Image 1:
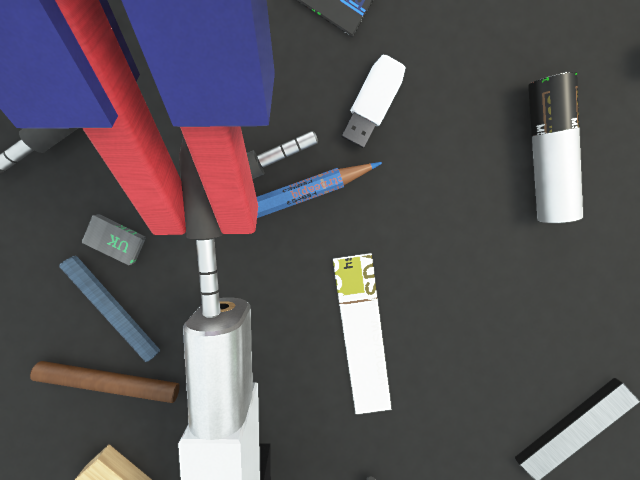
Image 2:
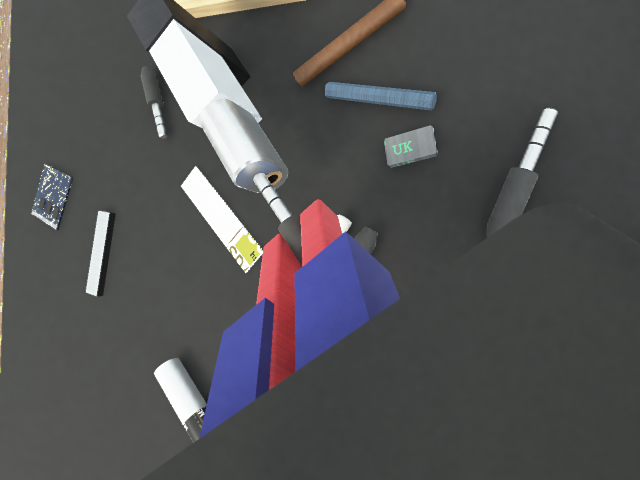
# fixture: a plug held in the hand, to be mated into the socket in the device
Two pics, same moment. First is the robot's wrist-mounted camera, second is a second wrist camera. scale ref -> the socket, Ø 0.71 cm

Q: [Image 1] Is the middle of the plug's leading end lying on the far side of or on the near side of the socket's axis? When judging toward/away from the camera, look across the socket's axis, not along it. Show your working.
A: Image 1: leading end at (211, 315), socket at (220, 306)
Image 2: leading end at (258, 176), socket at (271, 179)
Let g be the gap along the axis, d the offset away from image 1's camera, and s the offset to the right in image 1
s ≈ -3.2 mm
In image 1 it looks -3.0 mm out along the axis: 0.93 g + 0.36 d = -3.0
In image 2 it looks -4.9 mm across the axis (right is positive): 0.62 d - 0.79 s = -4.9
Solving: g = 1.4 mm, d = -12.0 mm
Answer: Near side
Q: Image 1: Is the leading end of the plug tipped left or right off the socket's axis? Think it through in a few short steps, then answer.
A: Leading end at (211, 315)
30 mm back along its center line: (204, 236)
If it were straight, that would be at (208, 236)
The difference has a component of 3.4 px left
At about 2.95 px/mm, that's 3.4 / 2.95 = 1.2 mm
Its back end leans asin(1.2 / 30) = 2° that way, so its leading end points right
Answer: Right
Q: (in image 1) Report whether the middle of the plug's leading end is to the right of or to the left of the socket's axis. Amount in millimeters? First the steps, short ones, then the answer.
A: Leading end at (211, 315), socket at (220, 306)
Gap along the axis ≈ 1.3 mm
Pushed straight in, it lands at (212, 319)
Its miss has a component of 8.7 px left
Scale that way ≈ 2.68 px/mm
Offset = 8.7 / 2.68 = 3.2 mm
Answer: 3.2 mm left
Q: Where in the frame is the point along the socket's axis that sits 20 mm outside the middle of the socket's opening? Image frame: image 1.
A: (218, 258)
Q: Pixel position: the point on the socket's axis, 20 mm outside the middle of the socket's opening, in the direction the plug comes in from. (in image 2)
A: (290, 209)
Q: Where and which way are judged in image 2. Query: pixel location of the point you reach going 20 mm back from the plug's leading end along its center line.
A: (278, 206)
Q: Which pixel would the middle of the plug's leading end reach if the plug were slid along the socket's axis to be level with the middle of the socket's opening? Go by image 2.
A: (256, 174)
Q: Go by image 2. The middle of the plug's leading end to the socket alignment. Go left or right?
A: Right
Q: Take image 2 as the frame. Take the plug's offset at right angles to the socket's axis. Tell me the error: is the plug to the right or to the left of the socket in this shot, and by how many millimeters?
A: To the left, 5.1 millimeters
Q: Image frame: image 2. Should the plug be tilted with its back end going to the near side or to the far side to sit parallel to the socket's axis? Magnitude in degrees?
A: 1° to the far side
